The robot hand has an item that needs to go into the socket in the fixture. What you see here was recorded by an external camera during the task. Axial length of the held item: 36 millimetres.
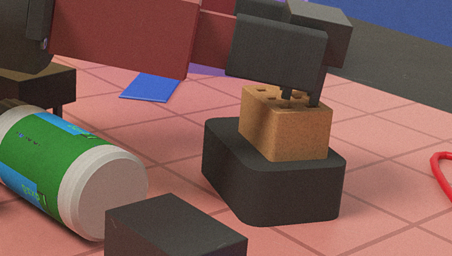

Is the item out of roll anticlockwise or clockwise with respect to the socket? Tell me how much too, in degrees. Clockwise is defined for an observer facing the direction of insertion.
20.6° clockwise
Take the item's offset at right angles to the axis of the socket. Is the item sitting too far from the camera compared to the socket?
Yes
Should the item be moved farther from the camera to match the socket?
No
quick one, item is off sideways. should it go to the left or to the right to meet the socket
to the left
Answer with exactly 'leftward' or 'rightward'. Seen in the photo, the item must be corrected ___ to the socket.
leftward
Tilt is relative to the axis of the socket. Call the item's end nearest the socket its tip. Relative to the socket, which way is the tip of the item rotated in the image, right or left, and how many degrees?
Left, 7.4 degrees
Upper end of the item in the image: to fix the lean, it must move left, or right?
left
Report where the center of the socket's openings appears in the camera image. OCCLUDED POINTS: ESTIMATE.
[286, 97]
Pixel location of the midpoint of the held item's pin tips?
[297, 92]
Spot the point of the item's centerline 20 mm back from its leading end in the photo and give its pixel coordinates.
[308, 48]
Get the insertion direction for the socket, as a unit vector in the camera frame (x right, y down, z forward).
[-0.08, 0.94, 0.33]
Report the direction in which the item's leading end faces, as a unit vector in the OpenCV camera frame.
[-0.21, 0.92, 0.34]
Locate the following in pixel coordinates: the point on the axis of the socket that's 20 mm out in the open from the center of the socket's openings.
[291, 51]
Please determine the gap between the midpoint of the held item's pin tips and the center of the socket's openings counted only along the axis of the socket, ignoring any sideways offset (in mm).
1.4
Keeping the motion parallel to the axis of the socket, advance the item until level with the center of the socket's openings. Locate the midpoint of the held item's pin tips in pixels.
[296, 95]
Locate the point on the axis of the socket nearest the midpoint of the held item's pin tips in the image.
[286, 94]
